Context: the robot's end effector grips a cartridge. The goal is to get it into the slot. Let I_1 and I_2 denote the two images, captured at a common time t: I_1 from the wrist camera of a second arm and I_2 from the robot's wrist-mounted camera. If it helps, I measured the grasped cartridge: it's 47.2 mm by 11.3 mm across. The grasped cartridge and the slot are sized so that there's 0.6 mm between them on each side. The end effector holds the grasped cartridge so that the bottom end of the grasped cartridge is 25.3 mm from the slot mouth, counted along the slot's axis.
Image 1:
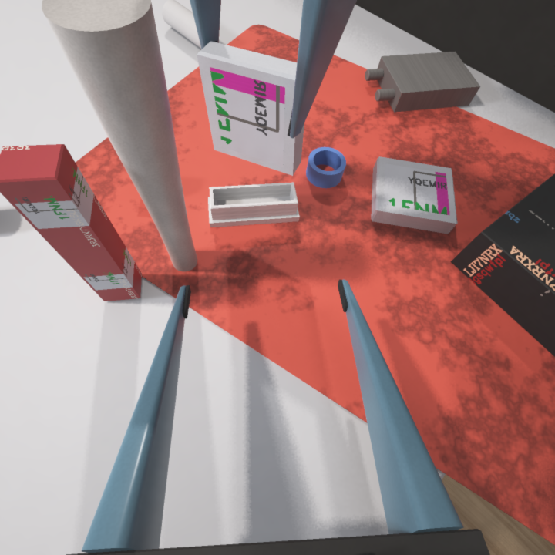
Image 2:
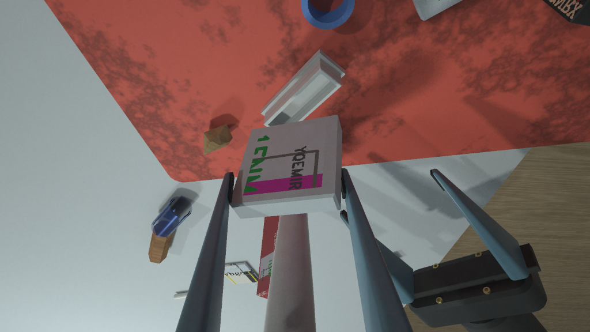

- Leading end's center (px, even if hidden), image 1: (257, 157)
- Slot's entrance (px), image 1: (253, 194)
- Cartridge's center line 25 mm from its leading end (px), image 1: (254, 116)
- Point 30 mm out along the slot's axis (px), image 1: (254, 156)
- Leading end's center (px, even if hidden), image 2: (296, 129)
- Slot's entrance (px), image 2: (300, 106)
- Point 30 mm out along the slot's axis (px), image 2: (299, 141)
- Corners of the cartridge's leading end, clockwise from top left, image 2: (254, 129), (336, 115), (339, 128), (260, 141)
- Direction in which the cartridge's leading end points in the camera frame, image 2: [0.11, -0.73, 0.67]
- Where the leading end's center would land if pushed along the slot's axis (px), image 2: (297, 100)
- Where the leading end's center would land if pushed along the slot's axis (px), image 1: (256, 189)

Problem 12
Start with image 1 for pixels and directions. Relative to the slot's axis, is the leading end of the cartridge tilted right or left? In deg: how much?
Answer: Right, 3 degrees

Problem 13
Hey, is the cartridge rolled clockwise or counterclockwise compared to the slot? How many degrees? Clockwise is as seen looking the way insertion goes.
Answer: Clockwise, 33 degrees

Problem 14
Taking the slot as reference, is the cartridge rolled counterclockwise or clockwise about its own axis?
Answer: Clockwise

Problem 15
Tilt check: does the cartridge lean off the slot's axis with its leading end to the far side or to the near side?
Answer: Near side

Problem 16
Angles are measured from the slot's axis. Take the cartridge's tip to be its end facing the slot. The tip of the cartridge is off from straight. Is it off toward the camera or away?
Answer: toward

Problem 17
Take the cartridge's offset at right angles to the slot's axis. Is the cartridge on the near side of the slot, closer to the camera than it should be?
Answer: No

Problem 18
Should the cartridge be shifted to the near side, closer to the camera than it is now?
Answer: Yes

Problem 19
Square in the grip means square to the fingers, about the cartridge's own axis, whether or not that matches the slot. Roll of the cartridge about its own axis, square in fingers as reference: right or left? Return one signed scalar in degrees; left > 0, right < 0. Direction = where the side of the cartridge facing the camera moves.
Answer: -18
